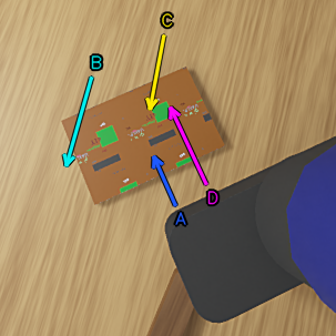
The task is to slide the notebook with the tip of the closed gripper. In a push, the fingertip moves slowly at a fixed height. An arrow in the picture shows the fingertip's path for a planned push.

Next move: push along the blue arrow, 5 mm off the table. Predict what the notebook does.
It slides along with almost no turn.

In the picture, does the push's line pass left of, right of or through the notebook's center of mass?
Through it

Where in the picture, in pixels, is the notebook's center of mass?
[142, 133]

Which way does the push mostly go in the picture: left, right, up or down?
up

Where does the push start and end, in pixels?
From [175, 205] to [154, 157]
